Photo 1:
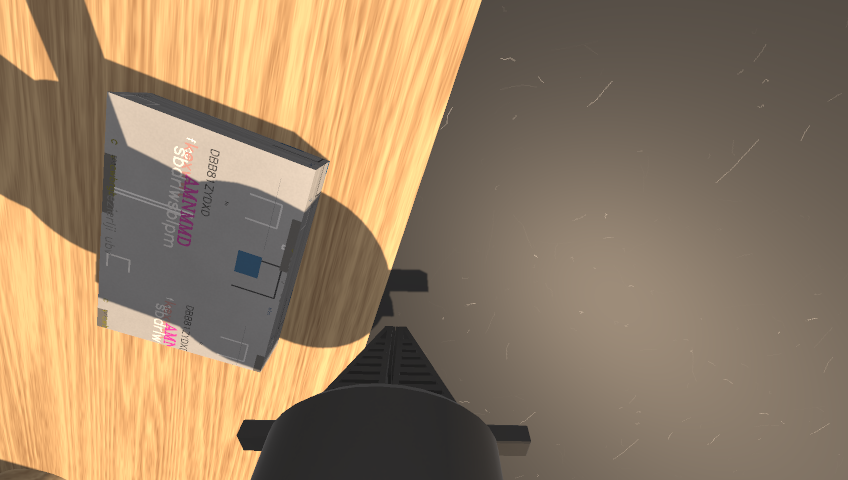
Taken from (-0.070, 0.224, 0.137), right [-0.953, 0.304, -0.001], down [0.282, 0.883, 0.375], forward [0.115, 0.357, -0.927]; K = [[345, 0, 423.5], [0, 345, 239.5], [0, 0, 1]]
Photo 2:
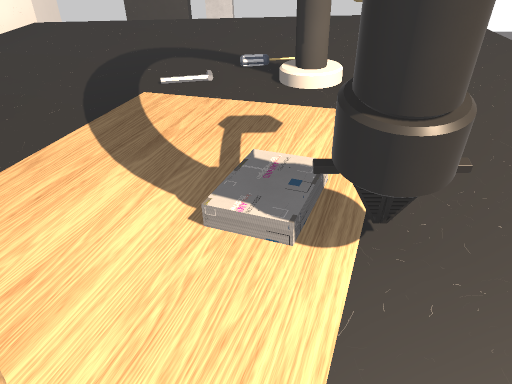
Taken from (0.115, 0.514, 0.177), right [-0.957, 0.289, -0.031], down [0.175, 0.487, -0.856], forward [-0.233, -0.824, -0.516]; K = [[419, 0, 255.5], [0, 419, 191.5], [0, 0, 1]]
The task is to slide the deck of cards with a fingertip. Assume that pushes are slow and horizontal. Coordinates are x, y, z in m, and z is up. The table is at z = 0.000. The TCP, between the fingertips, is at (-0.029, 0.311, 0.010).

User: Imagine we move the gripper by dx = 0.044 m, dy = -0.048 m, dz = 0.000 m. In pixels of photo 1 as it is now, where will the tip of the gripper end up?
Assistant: (255, 268)

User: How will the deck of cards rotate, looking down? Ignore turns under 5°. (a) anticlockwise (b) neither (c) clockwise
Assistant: b

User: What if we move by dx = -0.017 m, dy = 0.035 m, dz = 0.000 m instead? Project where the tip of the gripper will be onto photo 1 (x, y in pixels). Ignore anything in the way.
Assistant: (454, 382)
